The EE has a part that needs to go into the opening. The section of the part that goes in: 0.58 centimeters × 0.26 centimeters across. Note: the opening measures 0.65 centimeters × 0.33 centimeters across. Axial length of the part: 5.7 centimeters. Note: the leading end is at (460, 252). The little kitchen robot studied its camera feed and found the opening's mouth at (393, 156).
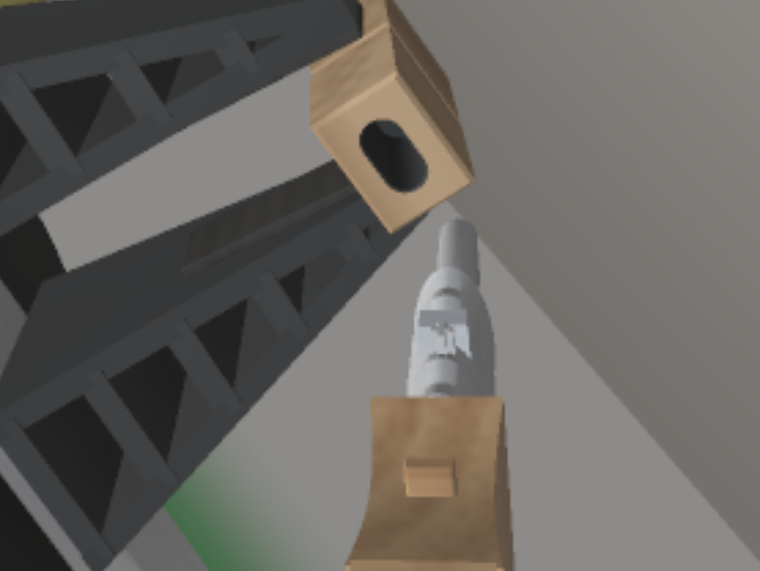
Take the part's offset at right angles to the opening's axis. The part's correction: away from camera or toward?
Toward the camera.
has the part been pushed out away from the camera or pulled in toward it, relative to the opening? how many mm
pushed out away from the camera, 2.5 mm
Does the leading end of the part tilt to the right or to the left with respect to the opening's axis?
Right
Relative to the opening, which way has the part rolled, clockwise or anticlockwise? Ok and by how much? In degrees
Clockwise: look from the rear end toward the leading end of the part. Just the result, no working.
29 deg clockwise
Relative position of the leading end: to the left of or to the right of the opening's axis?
Right
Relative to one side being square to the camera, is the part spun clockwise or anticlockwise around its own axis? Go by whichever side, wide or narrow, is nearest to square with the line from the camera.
Anticlockwise
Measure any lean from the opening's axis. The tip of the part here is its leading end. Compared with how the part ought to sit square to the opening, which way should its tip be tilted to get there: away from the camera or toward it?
Away from the camera
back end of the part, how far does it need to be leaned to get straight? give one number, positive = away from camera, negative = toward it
-4°
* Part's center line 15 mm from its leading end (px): (451, 399)
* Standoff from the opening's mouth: 12.0 mm
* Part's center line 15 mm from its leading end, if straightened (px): (487, 381)
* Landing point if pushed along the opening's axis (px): (443, 176)
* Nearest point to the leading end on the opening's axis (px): (404, 230)
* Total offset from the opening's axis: 4.3 mm
